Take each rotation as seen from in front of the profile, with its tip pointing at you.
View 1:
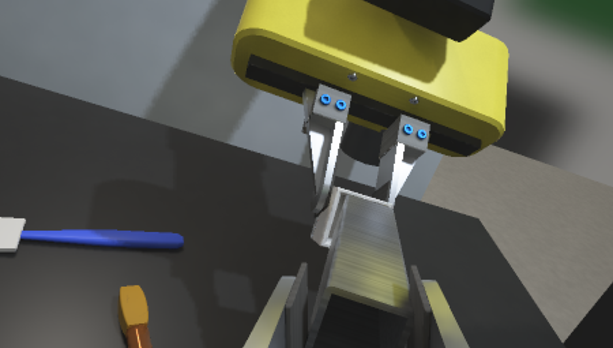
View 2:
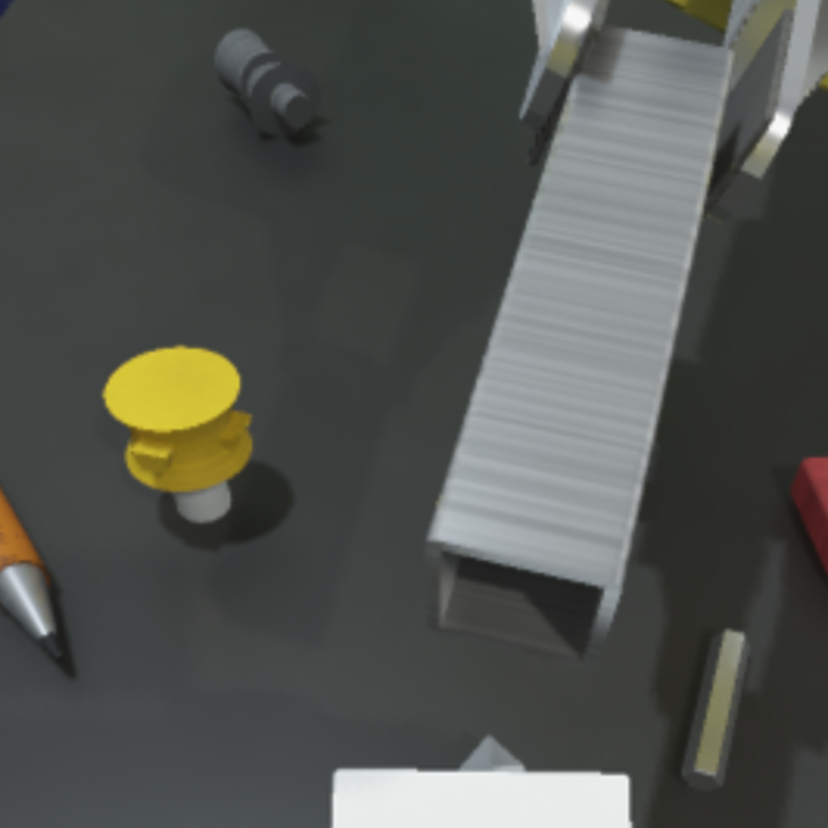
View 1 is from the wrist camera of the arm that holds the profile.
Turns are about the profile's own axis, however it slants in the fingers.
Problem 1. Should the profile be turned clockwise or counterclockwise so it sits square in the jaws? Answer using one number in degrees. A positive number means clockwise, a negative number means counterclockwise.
17.6
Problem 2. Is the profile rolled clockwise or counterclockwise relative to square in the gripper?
counterclockwise
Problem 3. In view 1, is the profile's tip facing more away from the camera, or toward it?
away
